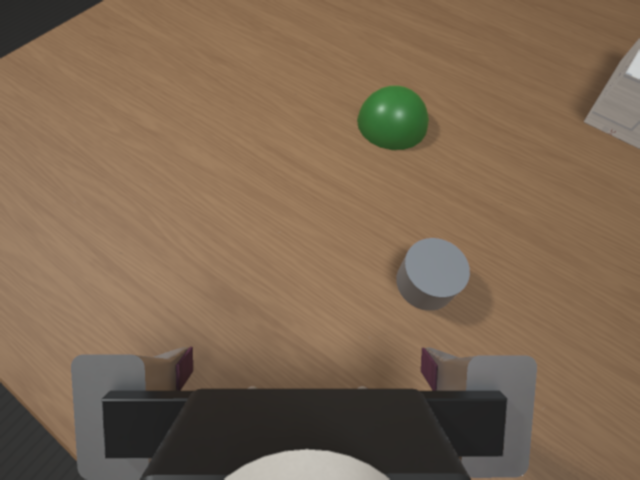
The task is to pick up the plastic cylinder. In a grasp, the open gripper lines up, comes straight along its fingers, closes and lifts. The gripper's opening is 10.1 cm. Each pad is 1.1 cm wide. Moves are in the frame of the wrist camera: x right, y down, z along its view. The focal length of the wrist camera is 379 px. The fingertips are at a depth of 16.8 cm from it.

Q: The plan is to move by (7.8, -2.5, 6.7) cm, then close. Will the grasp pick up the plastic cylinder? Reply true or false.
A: true

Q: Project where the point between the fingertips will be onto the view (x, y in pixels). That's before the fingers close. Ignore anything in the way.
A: (436, 284)
